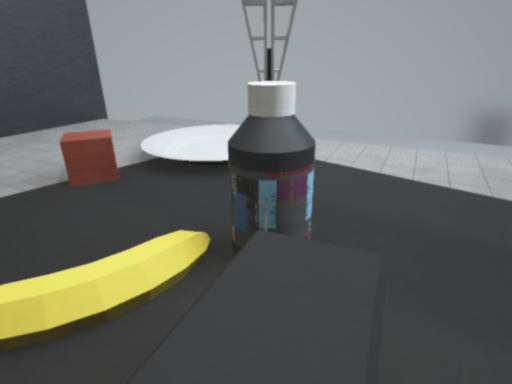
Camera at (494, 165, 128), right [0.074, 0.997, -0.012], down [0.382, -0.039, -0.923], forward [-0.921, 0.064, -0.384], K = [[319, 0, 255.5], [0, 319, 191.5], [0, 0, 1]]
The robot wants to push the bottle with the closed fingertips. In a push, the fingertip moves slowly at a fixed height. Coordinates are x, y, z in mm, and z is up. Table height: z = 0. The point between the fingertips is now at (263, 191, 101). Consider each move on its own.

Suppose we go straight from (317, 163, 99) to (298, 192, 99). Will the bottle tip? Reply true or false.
true

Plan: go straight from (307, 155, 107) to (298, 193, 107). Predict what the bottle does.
It starts to tip over.
